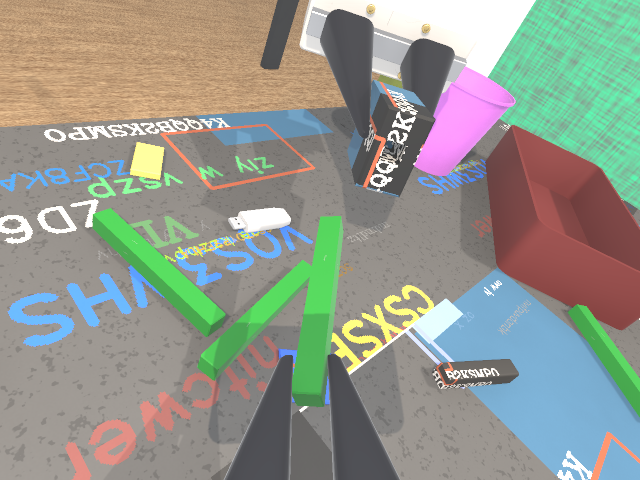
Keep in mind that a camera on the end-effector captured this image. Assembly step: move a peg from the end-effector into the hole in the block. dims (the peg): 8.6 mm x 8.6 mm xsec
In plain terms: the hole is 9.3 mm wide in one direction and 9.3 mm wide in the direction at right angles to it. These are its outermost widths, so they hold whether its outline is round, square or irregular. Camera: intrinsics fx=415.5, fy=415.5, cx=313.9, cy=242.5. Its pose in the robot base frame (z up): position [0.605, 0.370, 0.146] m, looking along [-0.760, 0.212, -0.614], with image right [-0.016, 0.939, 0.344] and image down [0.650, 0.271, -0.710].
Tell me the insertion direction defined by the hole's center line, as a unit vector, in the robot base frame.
[-0.99, 0.00, -0.11]
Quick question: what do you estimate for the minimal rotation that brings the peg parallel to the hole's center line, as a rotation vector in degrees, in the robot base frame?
[0, -13, 4]
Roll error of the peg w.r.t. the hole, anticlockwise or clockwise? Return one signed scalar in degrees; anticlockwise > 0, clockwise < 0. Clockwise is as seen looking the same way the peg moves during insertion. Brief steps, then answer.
Across its leading end, its midline runs from (322, 223) to (341, 223)
Matched to the hole, that would run from (323, 220) to (340, 226)
So it's rolled about 25° anticlockwise
Answer: 25
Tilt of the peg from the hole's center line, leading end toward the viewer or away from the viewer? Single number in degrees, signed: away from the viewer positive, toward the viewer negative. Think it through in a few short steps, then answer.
Leading end at (332, 223)
50 mm back along its center line: (318, 324)
If it were straight, that would be at (341, 307)
The difference has a component of 14.8 px away from the viewer
At about 2.28 px/mm, that's 14.8 / 2.28 = 6.5 mm
Its back end leans asin(6.5 / 50) = 7° that way, so its leading end points toward the viewer
Answer: -7
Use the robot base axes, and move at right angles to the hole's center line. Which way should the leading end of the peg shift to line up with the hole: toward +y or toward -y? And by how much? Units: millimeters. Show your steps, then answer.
Move to the right ≈ 33.1 mm, along [-0.07, 0.80, 0.60]
Move away from the viewer ≈ -8.7 mm, along [0.09, 0.60, -0.79]
y: 33.1 × 0.8 + -8.7 × 0.6 = 21.3 mm
Answer: +y, 21.3 mm
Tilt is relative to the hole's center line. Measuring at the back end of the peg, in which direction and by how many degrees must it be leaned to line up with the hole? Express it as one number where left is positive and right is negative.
-11°
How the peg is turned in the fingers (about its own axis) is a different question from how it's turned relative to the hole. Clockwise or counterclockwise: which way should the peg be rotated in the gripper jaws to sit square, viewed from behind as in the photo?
Clockwise
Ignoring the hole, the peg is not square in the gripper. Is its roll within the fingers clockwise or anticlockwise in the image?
Anticlockwise
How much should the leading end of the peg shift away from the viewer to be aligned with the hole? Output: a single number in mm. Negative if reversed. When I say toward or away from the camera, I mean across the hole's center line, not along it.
-8.7
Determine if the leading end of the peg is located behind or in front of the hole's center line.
behind
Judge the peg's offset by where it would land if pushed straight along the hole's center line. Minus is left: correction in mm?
33.1 mm
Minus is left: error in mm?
-33.1 mm
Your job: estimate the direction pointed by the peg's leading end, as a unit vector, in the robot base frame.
[-0.99, 0.07, 0.11]
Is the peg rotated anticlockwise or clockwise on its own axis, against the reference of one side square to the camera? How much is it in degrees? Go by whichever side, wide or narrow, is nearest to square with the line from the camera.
anticlockwise, 13°
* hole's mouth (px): (393, 152)
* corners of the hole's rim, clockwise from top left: (387, 140), (407, 146), (398, 164), (379, 159)
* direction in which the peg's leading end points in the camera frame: [0.12, -0.70, 0.70]
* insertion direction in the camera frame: [-0.02, -0.57, 0.82]
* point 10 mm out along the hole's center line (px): (397, 161)
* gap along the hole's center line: 30.9 mm
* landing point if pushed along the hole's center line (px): (328, 189)
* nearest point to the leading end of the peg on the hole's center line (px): (407, 183)
